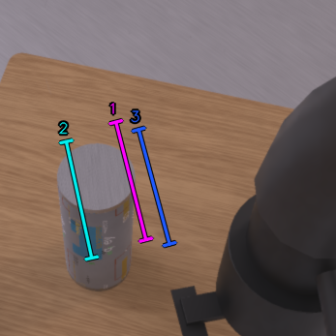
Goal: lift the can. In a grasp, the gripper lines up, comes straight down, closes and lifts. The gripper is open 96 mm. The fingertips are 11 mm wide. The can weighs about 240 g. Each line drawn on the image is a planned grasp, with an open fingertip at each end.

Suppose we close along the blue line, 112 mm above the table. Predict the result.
The fingers miss it, and close on air.
